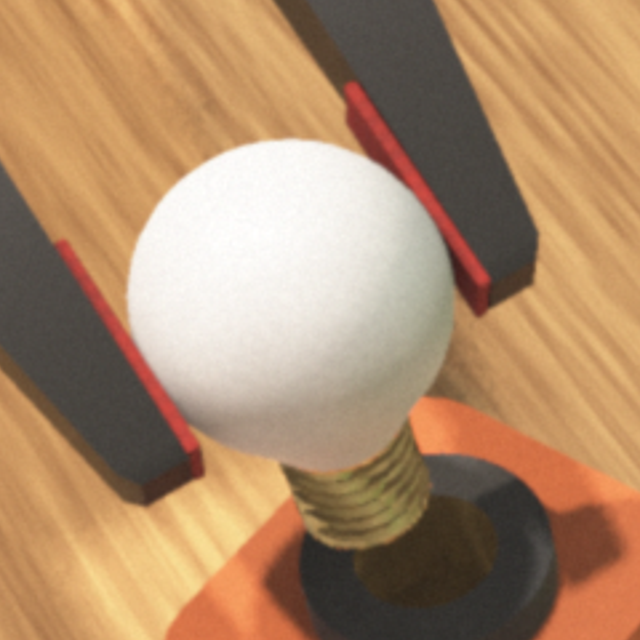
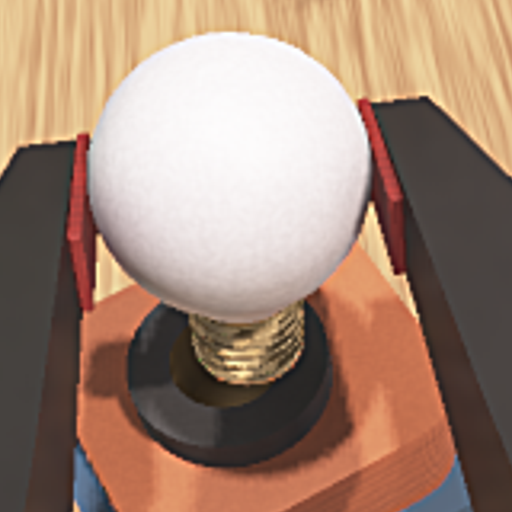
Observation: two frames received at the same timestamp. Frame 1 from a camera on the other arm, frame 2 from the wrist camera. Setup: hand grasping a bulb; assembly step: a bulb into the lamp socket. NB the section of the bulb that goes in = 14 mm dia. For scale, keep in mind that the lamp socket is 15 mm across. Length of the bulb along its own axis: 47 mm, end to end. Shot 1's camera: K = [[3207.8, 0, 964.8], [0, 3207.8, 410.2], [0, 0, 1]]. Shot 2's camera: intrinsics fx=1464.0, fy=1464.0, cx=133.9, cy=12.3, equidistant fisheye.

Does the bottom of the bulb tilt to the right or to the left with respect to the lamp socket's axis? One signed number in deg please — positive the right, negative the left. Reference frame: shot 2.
-4
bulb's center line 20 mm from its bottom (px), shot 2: (237, 242)
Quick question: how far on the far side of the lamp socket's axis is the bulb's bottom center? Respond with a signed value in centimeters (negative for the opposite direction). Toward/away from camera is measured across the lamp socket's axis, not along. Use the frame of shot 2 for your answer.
-0.4
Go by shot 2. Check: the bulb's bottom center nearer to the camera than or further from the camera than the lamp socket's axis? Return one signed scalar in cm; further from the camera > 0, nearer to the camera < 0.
-0.4
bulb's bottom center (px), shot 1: (365, 497)
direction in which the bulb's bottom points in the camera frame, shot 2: [0.12, 0.72, 0.68]
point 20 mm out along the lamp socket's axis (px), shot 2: (201, 268)
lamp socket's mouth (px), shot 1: (426, 550)
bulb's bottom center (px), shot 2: (249, 340)
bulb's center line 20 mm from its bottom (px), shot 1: (321, 377)
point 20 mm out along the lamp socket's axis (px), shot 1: (398, 427)
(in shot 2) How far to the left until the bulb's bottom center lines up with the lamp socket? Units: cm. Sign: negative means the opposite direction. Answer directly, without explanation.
0.3
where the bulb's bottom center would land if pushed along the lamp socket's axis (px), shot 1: (377, 547)
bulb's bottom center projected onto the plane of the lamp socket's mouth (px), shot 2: (258, 375)
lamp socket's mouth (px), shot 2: (226, 357)
